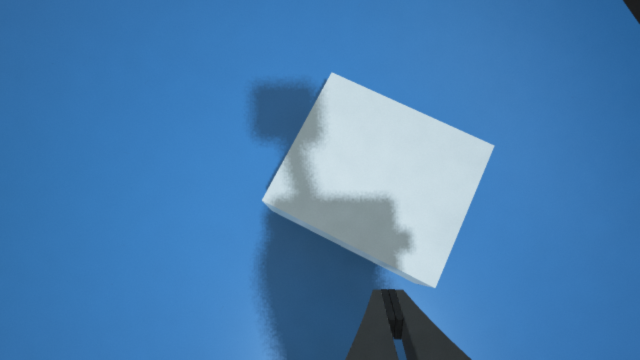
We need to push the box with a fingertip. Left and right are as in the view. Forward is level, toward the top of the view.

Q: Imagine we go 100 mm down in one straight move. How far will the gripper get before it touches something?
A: All the way
